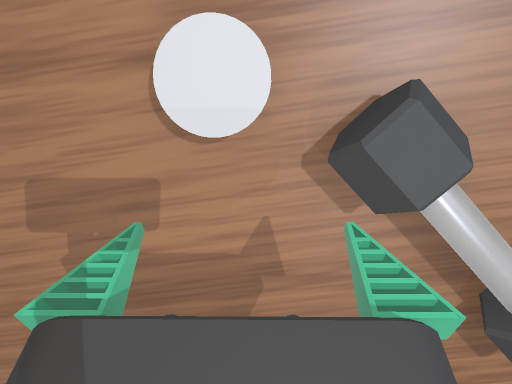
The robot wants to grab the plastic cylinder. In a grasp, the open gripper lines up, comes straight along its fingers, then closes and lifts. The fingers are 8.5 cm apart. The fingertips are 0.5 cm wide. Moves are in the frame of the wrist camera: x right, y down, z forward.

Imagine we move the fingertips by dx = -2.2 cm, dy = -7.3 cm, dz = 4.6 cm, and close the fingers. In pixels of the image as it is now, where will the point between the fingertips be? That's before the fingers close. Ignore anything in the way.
(206, 86)

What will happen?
It's held firmly, and lifts cleanly.
